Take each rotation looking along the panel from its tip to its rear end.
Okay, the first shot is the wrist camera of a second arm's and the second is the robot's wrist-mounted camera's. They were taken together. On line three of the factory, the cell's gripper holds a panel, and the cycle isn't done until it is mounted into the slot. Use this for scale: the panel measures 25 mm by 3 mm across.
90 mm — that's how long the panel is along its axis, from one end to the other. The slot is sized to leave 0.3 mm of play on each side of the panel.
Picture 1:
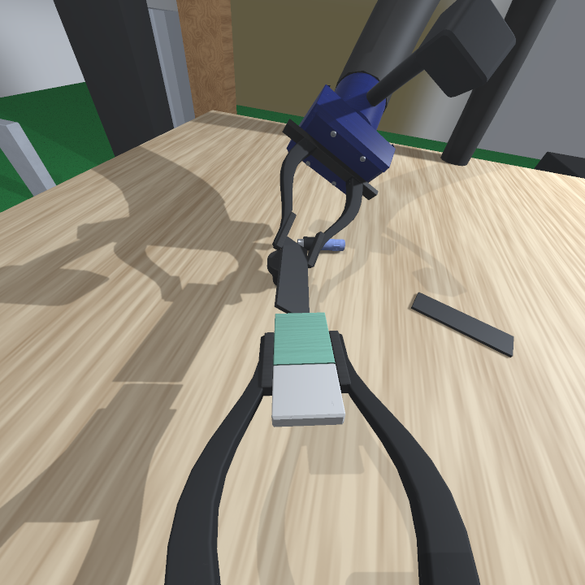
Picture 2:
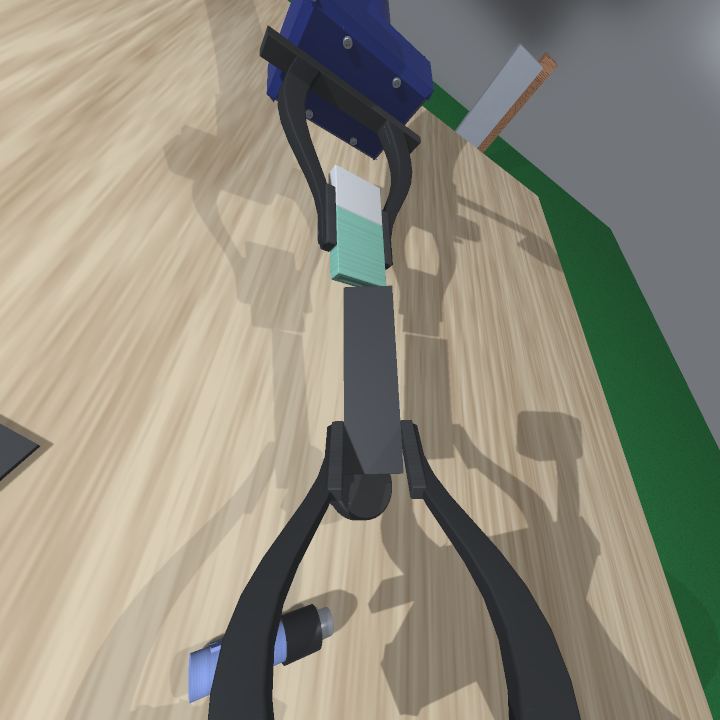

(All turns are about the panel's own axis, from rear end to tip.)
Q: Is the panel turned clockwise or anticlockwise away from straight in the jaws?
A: Clockwise

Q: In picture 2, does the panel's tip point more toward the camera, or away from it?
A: Away
